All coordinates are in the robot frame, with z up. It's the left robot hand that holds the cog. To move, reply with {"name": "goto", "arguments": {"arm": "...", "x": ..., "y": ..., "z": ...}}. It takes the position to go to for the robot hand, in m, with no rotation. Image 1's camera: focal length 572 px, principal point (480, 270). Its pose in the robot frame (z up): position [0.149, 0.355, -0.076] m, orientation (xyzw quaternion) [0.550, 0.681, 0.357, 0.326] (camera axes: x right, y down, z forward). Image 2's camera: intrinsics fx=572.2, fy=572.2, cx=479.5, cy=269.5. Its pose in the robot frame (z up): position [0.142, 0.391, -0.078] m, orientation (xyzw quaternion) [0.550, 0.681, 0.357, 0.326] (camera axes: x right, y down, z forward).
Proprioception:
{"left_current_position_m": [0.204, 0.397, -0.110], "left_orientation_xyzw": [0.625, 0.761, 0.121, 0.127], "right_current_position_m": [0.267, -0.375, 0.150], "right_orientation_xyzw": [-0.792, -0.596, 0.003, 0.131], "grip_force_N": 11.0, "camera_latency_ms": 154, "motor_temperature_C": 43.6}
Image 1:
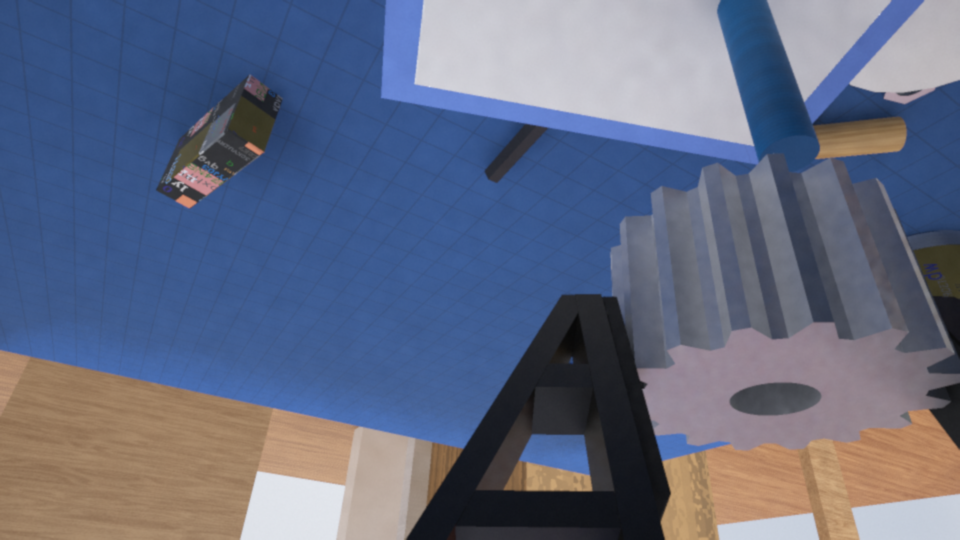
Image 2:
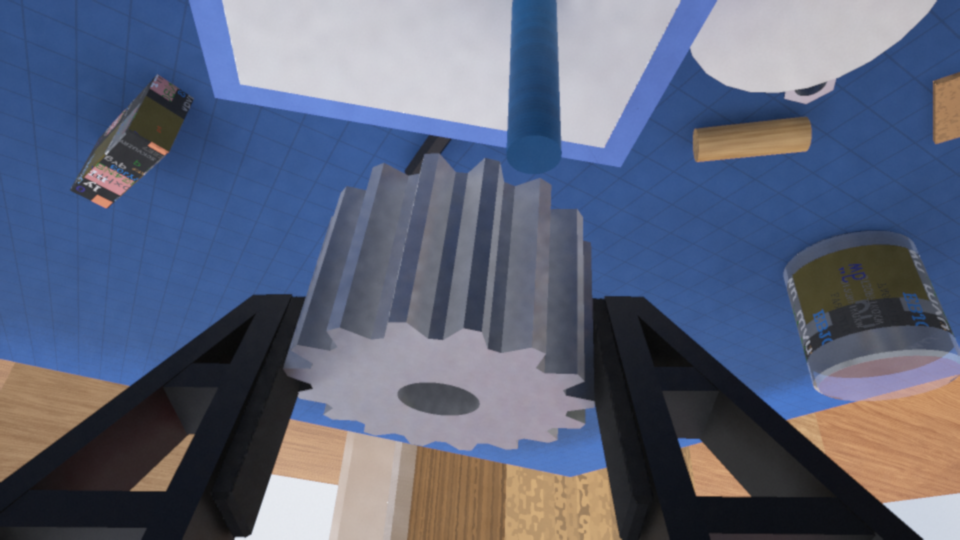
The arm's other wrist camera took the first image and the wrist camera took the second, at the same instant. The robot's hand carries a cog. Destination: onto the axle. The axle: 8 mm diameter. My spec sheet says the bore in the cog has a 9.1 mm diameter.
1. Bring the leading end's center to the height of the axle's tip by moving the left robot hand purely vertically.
{"name": "goto", "arguments": {"arm": "left", "x": 0.204, "y": 0.397, "z": -0.126}}
